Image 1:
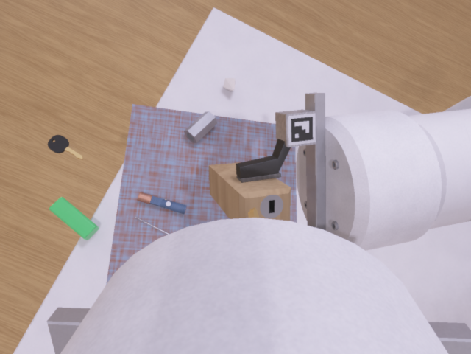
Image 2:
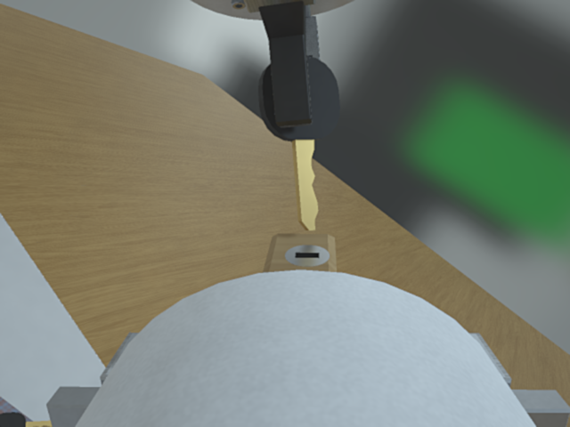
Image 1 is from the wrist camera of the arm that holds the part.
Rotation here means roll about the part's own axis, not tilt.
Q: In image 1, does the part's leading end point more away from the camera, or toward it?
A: away
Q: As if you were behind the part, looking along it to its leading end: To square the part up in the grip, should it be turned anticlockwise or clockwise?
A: clockwise
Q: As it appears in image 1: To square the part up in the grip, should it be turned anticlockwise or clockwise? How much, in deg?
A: clockwise, 28°
